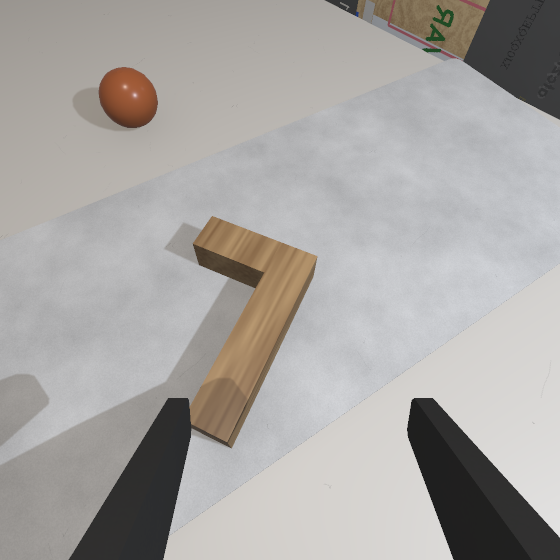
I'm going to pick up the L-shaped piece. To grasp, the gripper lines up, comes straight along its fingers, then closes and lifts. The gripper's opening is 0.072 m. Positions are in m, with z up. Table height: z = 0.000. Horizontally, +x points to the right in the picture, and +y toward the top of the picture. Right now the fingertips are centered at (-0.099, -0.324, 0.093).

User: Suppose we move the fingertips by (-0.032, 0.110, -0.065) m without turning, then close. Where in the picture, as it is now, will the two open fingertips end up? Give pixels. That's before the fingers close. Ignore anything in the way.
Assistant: (178, 248) and (294, 249)

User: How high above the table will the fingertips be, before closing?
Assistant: 0.028 m

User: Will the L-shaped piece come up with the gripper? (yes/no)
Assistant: no
